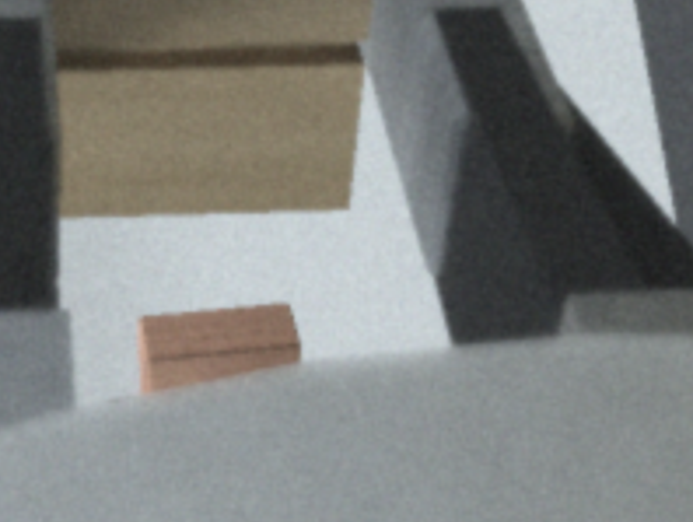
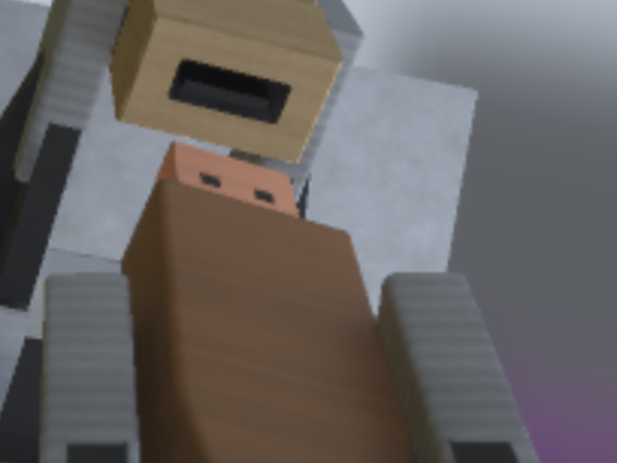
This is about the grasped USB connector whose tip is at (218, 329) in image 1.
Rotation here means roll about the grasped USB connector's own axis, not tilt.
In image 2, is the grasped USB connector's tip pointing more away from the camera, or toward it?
away

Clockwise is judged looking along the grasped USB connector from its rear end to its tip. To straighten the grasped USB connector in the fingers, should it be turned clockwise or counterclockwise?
counterclockwise

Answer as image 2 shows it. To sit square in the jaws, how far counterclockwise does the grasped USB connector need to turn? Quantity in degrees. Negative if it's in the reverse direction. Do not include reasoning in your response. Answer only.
18.9

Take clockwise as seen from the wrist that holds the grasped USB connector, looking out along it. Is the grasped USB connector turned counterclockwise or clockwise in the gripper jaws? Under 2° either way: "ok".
clockwise

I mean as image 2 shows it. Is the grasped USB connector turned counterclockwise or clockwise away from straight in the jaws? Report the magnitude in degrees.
clockwise, 18.9°
